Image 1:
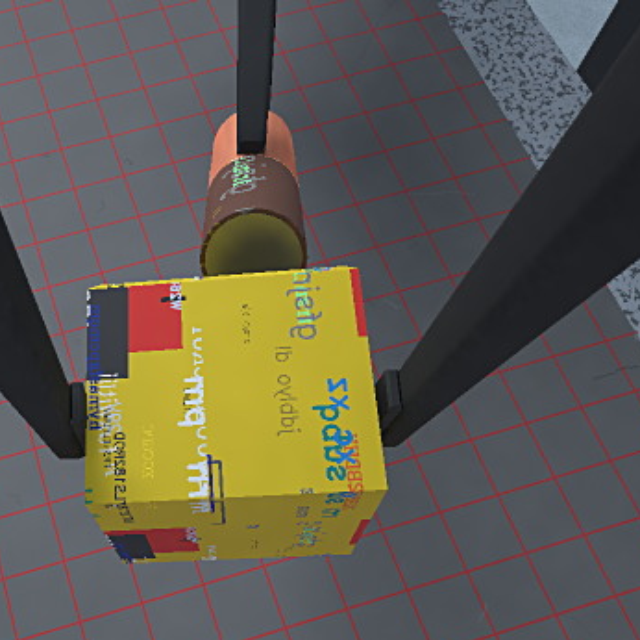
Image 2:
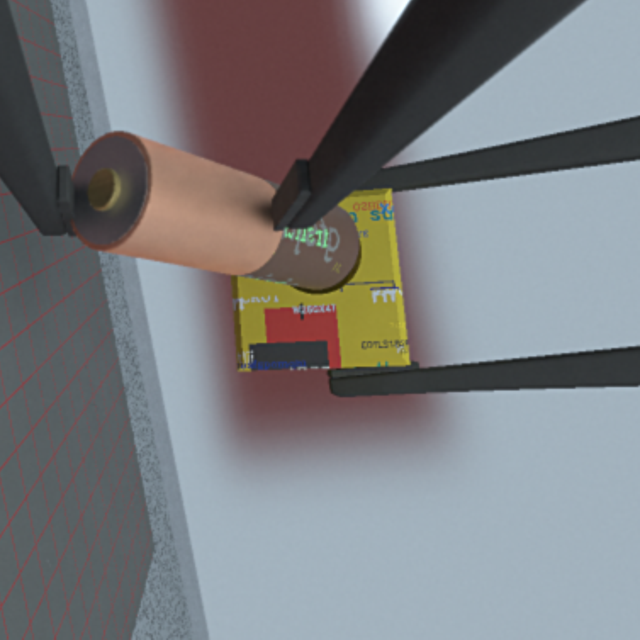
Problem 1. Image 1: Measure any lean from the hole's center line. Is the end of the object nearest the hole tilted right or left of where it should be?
left
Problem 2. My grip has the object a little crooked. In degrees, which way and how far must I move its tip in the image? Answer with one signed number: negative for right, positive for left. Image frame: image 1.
-2°
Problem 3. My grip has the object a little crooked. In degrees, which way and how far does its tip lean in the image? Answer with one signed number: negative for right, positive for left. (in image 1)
2°
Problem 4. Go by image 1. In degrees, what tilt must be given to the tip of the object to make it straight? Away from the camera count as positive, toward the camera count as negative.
+32°
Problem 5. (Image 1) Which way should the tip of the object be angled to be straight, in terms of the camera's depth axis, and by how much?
Away from the camera, 32°
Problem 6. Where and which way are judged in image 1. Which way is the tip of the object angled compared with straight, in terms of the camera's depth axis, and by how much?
Toward the camera, 32°
